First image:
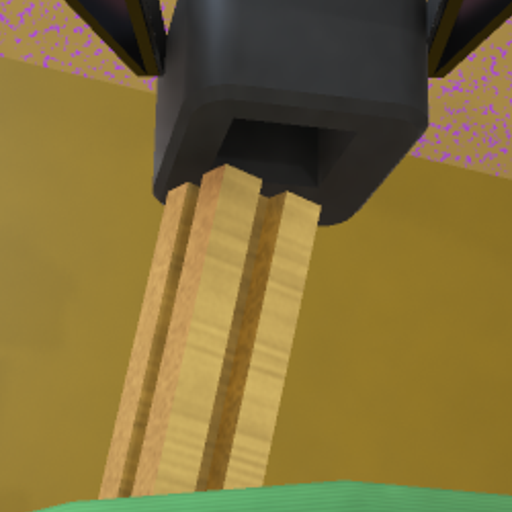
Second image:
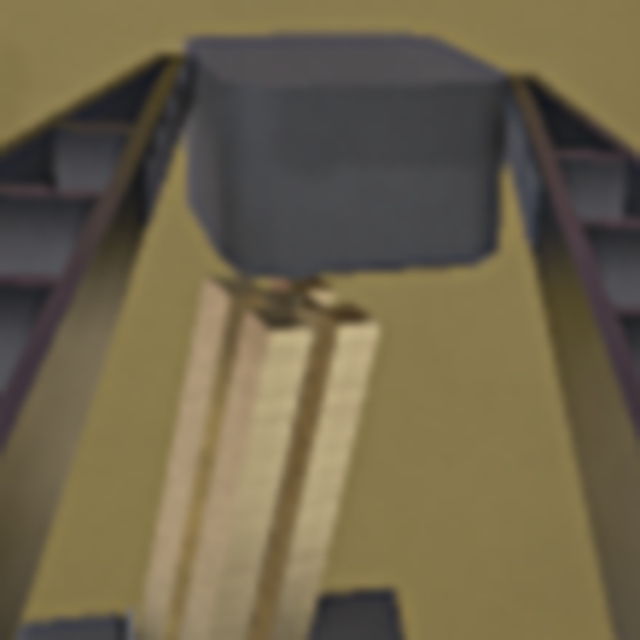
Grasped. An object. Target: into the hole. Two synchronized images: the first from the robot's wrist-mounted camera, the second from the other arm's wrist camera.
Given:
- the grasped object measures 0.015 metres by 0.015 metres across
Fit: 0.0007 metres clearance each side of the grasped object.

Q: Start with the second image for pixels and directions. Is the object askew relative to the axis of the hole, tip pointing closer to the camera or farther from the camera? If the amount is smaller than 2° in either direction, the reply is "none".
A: Closer
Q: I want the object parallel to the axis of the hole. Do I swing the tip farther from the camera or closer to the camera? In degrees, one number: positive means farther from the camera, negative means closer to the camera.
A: 4
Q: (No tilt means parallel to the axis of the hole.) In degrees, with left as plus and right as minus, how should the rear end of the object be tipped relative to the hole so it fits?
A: -11°
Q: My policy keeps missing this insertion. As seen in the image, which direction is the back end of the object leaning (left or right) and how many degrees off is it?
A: Left, 11 degrees
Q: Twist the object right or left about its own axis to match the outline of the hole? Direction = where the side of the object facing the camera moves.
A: Left
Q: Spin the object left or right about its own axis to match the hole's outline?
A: Left
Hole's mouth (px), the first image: [278, 155]
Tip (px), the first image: [242, 198]
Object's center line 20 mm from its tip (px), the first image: [211, 341]
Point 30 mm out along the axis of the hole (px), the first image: [275, 368]
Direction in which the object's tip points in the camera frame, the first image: [0.22, -0.97, 0.11]
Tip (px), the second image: [292, 299]
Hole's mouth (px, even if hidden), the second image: [333, 242]
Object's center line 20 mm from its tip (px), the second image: [260, 449]
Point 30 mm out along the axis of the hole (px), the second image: [329, 478]
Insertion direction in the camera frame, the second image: [0.03, -0.96, -0.27]
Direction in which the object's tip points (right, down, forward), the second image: [0.22, -0.92, -0.31]
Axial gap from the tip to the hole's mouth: 7 mm
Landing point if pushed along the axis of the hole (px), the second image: [292, 244]
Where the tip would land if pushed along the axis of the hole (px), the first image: [243, 152]
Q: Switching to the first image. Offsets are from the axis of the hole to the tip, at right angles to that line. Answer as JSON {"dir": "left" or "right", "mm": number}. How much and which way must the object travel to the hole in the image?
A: {"dir": "right", "mm": 5}
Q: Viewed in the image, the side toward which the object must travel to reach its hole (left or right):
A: Right
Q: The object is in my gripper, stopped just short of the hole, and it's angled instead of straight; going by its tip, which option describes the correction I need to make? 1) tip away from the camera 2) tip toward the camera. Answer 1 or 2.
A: 1
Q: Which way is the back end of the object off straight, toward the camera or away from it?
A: Away from the camera, by 3°.
